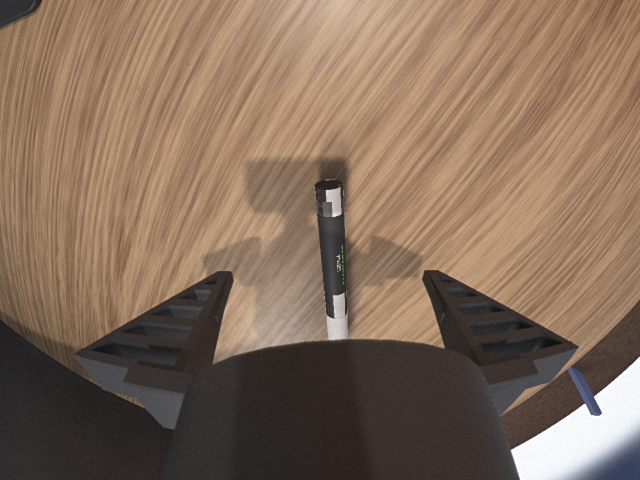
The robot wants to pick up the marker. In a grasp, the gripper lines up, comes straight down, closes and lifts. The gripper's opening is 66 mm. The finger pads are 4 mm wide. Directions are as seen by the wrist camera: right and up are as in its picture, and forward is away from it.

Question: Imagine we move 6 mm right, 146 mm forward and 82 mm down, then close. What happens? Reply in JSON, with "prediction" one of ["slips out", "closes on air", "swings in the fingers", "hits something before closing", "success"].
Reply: {"prediction": "closes on air"}

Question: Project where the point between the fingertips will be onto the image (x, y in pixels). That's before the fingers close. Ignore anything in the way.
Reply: (331, 348)

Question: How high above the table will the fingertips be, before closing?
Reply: 7 mm

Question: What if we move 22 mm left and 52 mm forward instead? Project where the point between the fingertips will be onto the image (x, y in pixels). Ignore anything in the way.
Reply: (283, 263)

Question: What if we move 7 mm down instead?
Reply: (329, 295)
